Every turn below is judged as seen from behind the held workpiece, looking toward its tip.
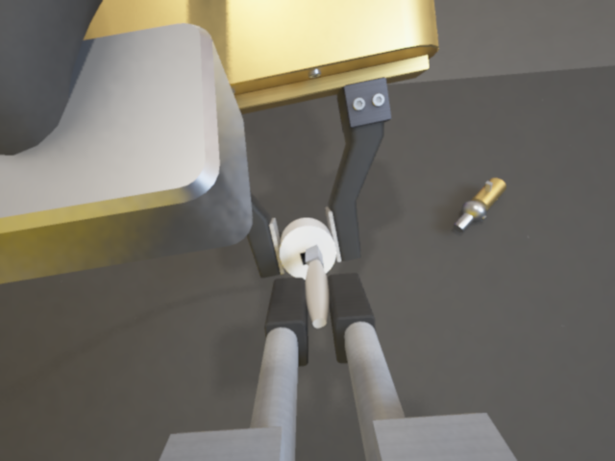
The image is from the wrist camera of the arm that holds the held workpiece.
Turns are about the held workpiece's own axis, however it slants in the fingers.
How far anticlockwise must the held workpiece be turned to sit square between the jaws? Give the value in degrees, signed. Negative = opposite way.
-21
